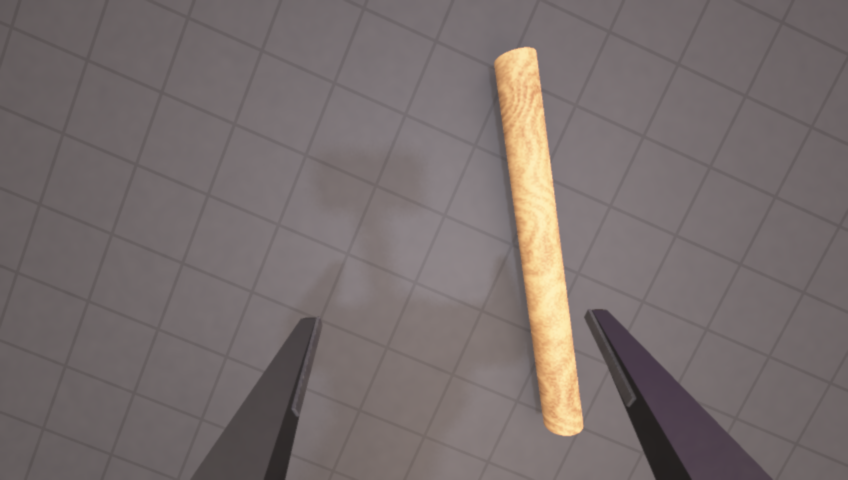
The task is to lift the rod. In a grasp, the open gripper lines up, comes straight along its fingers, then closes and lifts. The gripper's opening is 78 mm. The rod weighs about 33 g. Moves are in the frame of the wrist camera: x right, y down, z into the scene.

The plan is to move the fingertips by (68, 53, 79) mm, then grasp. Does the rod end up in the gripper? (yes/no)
yes

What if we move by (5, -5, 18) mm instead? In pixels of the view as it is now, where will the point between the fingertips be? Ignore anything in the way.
(464, 290)

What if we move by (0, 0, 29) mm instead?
(447, 299)
